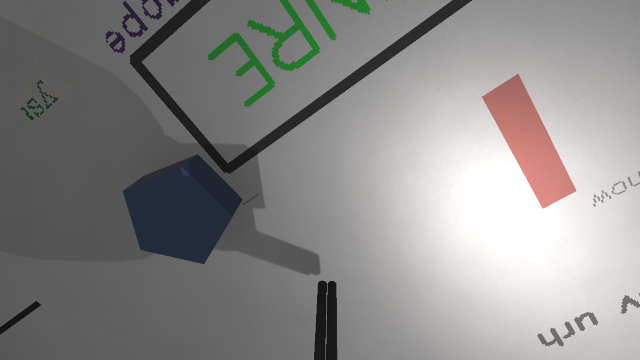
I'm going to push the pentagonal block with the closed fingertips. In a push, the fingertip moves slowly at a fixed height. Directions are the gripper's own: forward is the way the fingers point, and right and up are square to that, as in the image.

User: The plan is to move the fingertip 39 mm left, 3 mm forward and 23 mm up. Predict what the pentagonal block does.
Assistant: It slides along with almost no turn.
